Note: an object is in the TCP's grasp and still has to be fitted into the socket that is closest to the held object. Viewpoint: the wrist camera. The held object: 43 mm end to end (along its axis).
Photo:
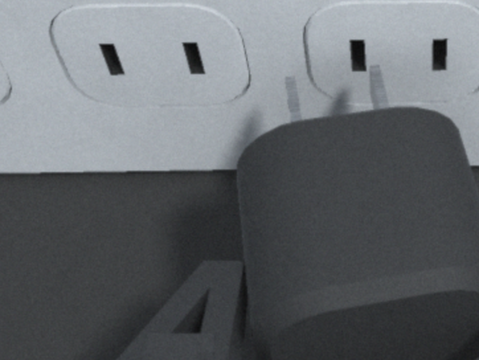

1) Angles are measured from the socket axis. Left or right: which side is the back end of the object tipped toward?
Right
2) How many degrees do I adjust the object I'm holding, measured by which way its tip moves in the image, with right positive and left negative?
11°
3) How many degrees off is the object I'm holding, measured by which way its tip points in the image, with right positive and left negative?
-11°
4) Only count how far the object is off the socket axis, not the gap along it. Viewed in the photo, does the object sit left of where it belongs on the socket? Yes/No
Yes
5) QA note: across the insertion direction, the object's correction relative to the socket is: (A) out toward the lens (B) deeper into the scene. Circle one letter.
A
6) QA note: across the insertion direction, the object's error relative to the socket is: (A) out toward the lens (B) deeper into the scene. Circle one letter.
B
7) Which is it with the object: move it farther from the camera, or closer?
Move it closer to the camera, 0.7 mm.
